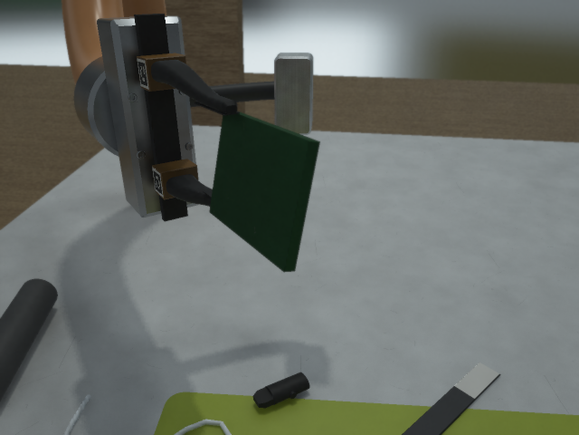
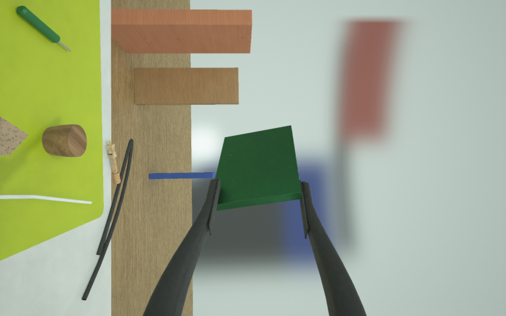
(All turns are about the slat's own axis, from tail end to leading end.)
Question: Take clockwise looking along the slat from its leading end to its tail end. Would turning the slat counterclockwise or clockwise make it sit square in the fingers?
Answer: counterclockwise

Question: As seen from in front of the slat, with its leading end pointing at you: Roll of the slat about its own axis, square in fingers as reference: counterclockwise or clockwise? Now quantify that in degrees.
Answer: clockwise, 14 deg
